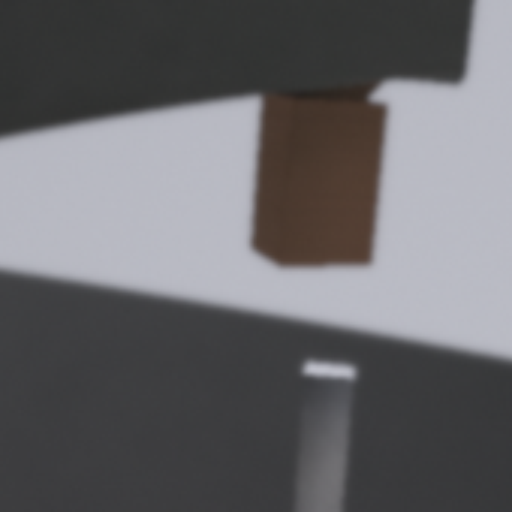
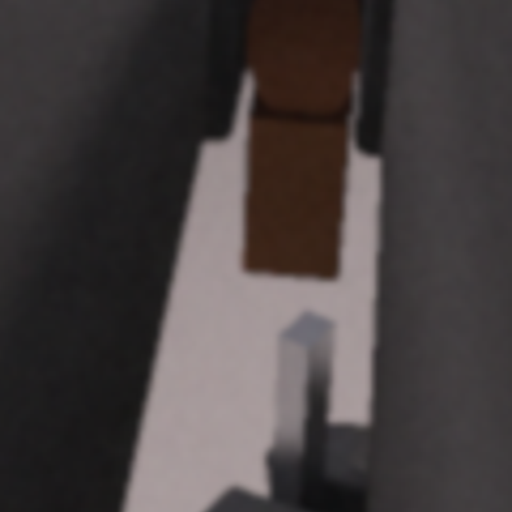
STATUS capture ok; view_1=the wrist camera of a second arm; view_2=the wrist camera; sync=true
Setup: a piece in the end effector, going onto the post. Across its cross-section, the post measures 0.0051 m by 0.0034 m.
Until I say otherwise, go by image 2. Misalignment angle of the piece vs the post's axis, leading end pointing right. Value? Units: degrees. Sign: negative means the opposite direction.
0.0
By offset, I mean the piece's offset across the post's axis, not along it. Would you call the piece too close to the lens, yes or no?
Yes
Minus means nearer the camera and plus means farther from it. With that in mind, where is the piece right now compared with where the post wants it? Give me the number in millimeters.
-2 mm
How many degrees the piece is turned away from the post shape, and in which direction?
29.2° counterclockwise
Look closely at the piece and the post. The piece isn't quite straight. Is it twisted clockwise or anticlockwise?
anticlockwise
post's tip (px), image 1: [329, 370]
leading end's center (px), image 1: [310, 257]
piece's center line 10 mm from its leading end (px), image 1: [318, 161]
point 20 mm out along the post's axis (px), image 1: [346, 182]
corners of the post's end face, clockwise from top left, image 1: [307, 363], [354, 367], [352, 377], [304, 373]
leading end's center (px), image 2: [294, 245]
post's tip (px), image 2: [307, 328]
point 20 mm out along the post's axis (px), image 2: [318, 159]
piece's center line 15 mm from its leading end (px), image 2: [302, 107]
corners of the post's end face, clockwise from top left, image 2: [278, 335], [307, 309], [336, 322], [308, 348]
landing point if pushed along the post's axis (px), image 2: [289, 343]
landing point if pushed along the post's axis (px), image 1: [302, 367]
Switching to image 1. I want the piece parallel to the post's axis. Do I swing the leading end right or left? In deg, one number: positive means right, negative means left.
0.0
